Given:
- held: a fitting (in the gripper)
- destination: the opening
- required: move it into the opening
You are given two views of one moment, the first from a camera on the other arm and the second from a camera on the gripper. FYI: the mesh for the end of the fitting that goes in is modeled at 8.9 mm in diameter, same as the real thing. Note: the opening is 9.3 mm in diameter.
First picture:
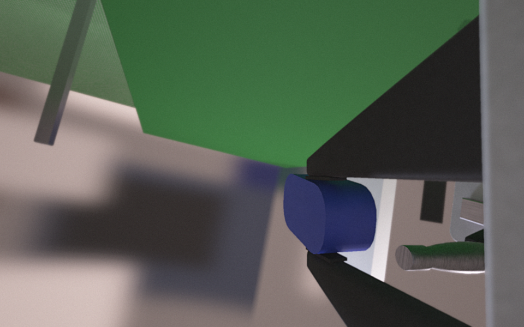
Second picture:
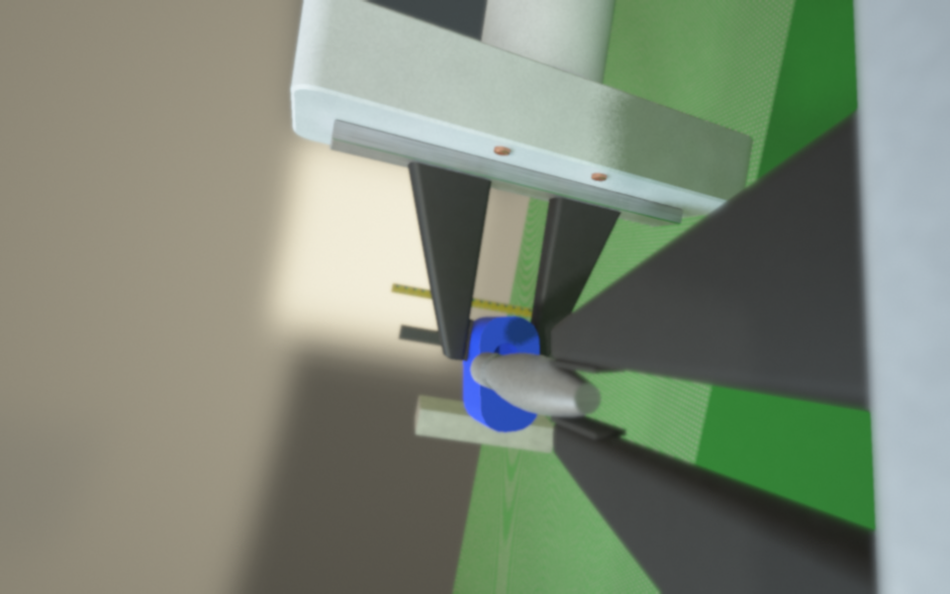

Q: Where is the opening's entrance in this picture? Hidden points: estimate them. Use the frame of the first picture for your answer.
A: (350, 216)
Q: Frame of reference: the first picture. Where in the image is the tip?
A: (403, 257)
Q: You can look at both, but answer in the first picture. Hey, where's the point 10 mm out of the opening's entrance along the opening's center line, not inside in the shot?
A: (376, 216)
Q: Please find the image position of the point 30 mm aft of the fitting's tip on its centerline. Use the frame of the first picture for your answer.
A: (469, 257)
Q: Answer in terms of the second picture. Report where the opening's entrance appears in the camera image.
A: (506, 357)
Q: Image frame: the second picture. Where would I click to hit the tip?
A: (486, 368)
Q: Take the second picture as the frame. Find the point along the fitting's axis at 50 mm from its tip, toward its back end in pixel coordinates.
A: (582, 397)
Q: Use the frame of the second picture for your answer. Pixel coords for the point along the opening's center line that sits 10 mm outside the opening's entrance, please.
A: (519, 360)
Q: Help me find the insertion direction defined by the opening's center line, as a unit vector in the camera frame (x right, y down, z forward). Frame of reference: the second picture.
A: [-0.34, 0.04, 0.94]
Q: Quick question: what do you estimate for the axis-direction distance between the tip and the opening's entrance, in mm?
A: 23.2 mm
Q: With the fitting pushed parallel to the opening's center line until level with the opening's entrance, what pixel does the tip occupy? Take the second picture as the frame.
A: (458, 361)
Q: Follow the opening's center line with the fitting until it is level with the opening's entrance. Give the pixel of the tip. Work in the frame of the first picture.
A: (346, 261)
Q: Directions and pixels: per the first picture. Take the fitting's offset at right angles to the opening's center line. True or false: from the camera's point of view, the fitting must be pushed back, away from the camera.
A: False
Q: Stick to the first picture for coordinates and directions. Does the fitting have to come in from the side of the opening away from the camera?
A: Yes
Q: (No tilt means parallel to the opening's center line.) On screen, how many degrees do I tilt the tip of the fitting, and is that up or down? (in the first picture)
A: 3°, down
